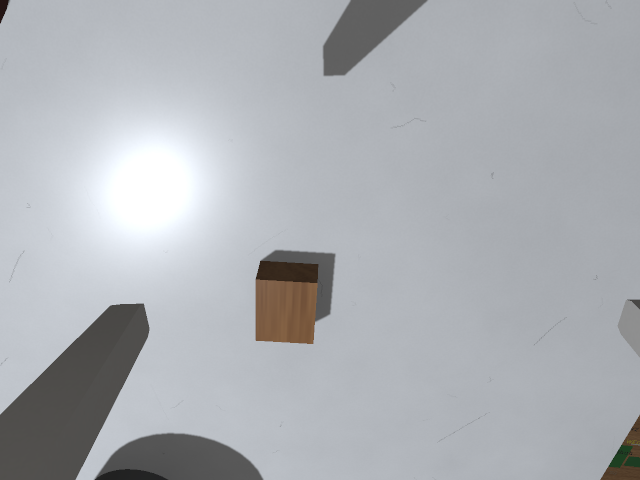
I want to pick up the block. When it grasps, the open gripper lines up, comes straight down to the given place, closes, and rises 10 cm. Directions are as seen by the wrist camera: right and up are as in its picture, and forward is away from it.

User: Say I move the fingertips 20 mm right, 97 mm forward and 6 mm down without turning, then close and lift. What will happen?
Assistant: A finger hits the block on the way in.

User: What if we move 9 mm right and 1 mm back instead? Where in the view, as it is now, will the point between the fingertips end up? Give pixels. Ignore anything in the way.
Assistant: [425, 315]

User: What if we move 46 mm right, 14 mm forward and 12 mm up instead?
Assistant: [564, 255]

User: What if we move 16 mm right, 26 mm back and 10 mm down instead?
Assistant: [502, 400]

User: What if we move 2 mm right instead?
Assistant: [392, 314]

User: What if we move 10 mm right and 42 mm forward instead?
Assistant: [398, 293]

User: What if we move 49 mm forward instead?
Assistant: [361, 290]

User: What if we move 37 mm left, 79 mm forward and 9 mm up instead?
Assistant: [257, 258]

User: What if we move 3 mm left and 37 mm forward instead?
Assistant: [354, 295]
